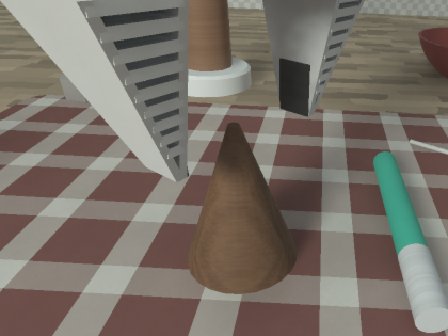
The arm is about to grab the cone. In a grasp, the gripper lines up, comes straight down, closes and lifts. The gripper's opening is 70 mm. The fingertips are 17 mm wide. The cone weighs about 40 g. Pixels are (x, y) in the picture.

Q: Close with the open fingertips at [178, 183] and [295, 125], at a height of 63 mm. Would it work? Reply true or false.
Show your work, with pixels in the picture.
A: Way in: clear.
The fingers overlap it by 9 mm from their tips.
Width at the pads: 11 mm
Once gripped, the pads press on it about 20° from head-on.
Weight: about 40 g
Center of mass: [241, 223], 2 mm horizontally from the middle of where it's gripped
The pads can hold that.
Answer: true
